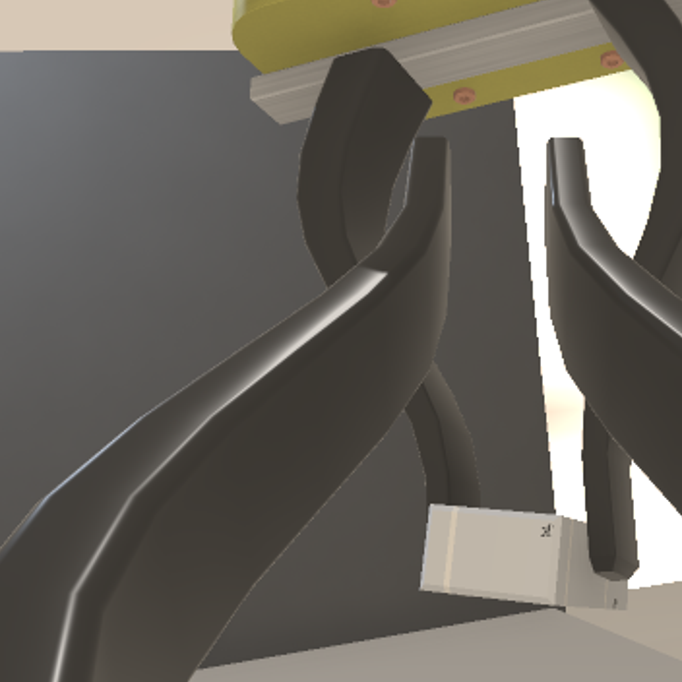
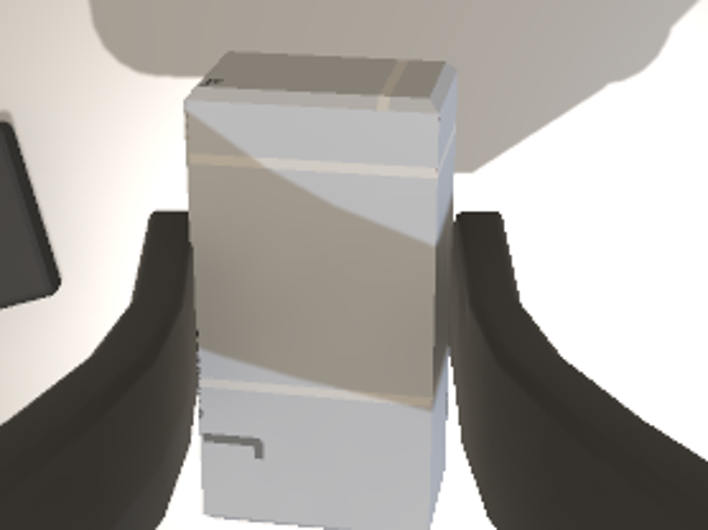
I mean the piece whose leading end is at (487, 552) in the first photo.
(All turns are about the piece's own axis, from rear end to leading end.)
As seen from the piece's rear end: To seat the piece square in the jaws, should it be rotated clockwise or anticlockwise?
Clockwise
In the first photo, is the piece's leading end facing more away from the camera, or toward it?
Toward
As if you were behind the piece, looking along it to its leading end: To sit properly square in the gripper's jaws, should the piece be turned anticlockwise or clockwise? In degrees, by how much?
11 degrees clockwise
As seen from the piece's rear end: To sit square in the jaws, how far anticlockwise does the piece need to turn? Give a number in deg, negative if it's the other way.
-11
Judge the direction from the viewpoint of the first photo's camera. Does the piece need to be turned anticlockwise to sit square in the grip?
Yes
